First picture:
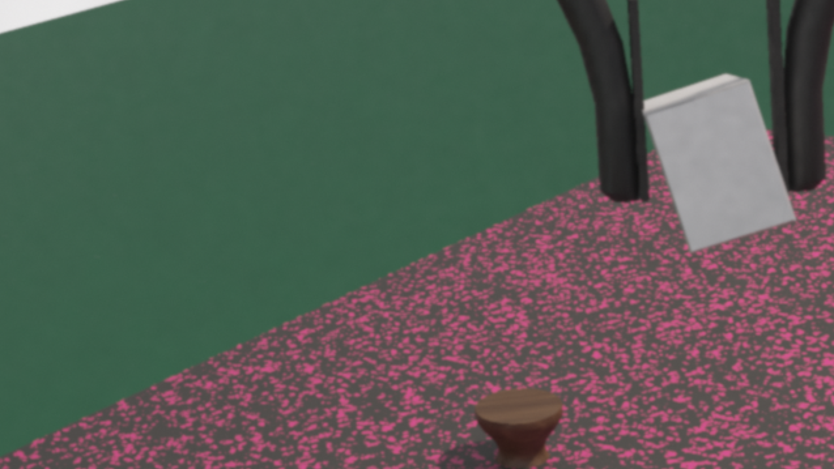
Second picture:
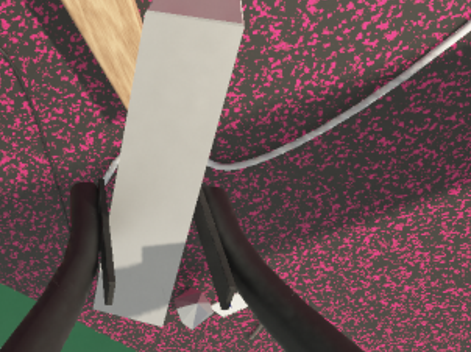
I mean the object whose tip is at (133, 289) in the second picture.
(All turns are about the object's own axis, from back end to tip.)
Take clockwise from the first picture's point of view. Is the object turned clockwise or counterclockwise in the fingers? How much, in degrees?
15 degrees counterclockwise

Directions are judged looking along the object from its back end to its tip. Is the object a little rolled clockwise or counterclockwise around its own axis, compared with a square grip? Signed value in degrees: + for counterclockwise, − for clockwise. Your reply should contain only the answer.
-15

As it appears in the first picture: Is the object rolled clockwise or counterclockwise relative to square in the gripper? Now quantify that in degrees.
15 degrees counterclockwise

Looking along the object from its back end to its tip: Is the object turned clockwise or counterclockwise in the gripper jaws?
Clockwise

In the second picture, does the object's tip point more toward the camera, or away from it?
Away
